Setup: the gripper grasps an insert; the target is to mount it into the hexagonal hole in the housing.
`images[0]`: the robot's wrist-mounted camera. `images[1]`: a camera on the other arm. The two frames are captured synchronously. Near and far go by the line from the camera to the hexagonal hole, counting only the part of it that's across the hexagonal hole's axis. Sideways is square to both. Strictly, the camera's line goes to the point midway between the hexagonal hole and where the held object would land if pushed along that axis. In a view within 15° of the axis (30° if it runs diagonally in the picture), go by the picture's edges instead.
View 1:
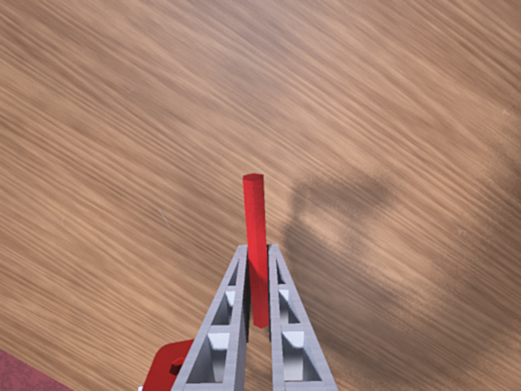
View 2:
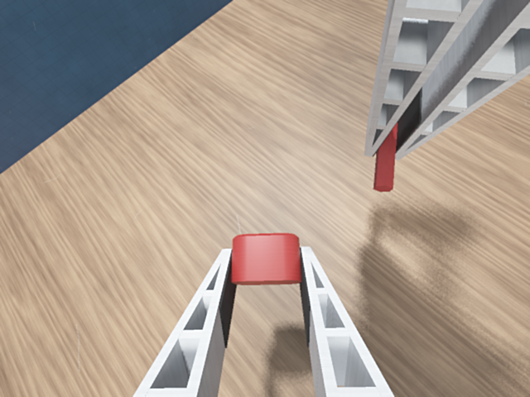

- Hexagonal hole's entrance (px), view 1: [178, 366]
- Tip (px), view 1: [261, 321]
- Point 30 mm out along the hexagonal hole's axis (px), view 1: [153, 319]
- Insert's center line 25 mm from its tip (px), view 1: [258, 273]
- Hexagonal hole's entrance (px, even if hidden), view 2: [274, 239]
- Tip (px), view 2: [383, 189]
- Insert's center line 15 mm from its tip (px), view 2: [385, 156]
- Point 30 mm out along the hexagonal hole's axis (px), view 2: [272, 171]
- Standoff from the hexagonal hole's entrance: 20 mm
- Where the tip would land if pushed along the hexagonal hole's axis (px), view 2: [390, 235]
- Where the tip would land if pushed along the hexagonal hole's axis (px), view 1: [272, 353]
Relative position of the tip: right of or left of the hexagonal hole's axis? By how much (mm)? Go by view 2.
45 mm right
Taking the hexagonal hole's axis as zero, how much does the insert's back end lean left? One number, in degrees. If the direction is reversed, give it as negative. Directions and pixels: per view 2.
-12
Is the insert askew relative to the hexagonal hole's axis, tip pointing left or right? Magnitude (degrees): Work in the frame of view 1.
10° left
